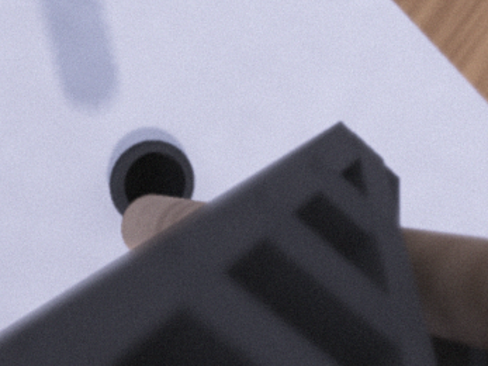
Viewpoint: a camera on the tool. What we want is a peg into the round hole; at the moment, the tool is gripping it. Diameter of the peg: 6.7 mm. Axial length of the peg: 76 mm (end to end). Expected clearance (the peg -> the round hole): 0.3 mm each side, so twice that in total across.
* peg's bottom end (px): [151, 226]
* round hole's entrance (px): [155, 183]
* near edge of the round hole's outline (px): [125, 177]
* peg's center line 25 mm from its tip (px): [249, 245]
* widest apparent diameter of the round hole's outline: 65 px
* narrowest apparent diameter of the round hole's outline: 61 px
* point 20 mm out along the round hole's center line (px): [224, 195]
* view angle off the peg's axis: 20°
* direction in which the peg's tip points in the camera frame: [-0.54, 0.07, 0.84]
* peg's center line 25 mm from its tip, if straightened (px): [247, 252]
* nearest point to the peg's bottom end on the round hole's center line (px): [180, 188]
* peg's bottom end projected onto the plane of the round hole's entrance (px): [127, 220]
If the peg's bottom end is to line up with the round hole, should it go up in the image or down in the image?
up
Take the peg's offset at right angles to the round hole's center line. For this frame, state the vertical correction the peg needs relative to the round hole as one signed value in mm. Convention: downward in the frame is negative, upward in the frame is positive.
+4.6 mm
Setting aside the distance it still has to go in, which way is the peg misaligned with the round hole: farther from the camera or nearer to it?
Nearer
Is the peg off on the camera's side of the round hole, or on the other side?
the camera's side
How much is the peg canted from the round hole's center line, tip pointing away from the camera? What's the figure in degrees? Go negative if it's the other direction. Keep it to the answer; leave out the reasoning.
0
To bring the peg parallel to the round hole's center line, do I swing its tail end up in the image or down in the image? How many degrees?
1° down
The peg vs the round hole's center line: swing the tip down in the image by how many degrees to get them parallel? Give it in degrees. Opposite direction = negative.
-1
